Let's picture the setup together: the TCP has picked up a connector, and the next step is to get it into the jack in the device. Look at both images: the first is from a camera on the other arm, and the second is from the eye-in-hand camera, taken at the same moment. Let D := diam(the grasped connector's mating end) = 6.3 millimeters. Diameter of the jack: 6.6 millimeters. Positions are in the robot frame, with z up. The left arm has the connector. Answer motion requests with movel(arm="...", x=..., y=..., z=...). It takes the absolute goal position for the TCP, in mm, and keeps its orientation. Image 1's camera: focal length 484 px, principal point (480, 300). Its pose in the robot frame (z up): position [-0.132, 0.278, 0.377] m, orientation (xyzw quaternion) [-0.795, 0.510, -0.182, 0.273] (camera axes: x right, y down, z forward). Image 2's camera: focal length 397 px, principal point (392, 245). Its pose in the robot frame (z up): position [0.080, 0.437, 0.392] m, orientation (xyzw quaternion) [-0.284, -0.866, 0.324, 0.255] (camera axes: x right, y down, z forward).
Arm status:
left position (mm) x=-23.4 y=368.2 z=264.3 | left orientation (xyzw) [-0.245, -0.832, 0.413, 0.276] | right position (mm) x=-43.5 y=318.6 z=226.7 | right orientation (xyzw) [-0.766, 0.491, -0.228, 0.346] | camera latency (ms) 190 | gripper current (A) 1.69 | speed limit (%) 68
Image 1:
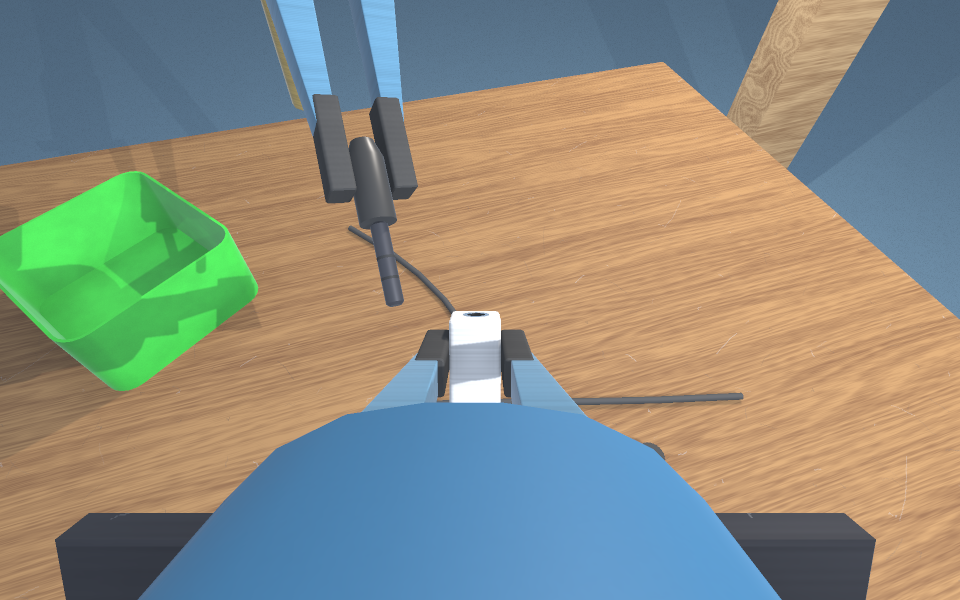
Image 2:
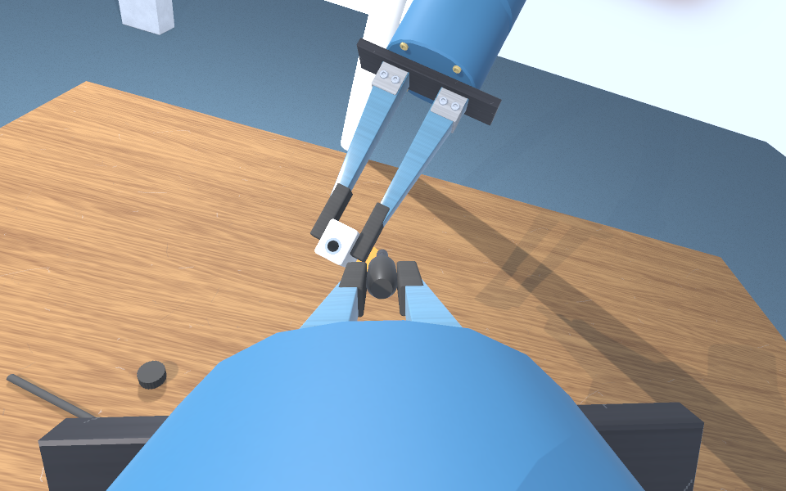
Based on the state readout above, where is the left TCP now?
x=-23.4 y=368.2 z=264.3
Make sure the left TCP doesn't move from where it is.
movel(arm="left", x=-23.4, y=368.2, z=264.3)
